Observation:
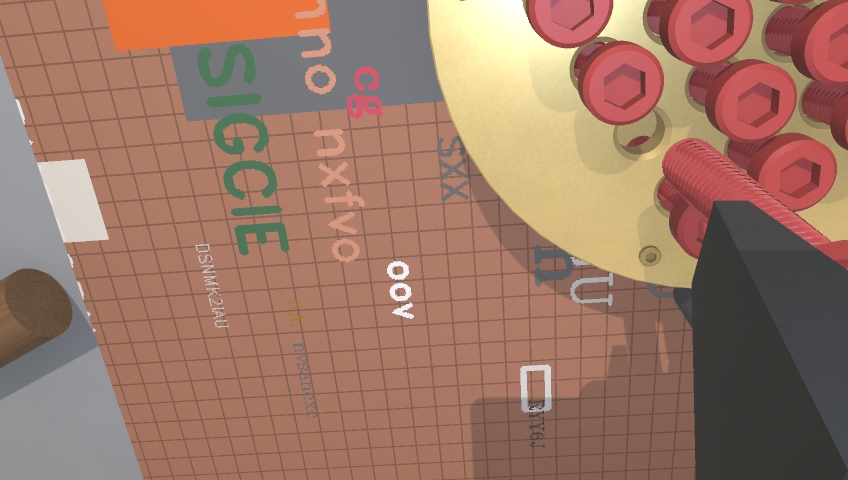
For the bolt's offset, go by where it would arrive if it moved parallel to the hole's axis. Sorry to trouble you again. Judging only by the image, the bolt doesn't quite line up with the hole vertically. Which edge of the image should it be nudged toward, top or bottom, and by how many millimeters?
Bottom, 2.0 mm
